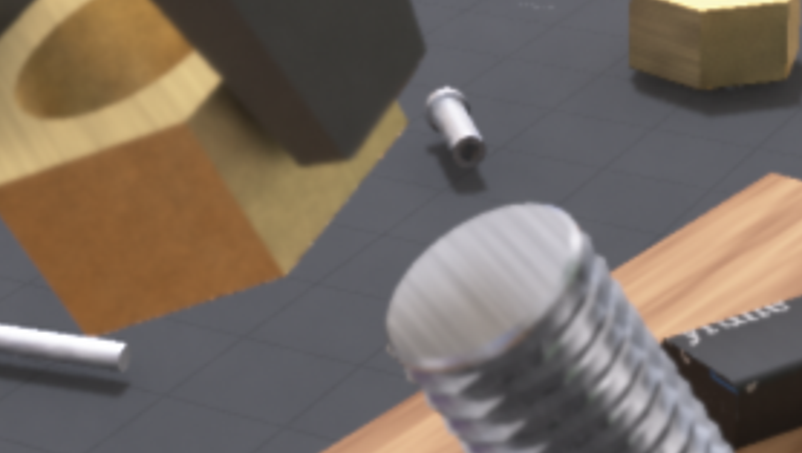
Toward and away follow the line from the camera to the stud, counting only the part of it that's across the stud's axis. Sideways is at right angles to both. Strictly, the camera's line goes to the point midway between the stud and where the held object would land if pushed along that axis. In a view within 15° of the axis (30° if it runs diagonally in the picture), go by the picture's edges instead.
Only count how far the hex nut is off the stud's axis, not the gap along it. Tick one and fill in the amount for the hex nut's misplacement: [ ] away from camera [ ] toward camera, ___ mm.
Away from camera, 13.2 mm
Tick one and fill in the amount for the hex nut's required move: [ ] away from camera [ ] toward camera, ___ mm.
Toward camera, 13.2 mm
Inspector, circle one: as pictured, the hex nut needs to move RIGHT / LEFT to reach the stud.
Right
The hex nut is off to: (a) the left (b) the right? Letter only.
a
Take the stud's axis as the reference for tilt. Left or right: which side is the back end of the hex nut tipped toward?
Right
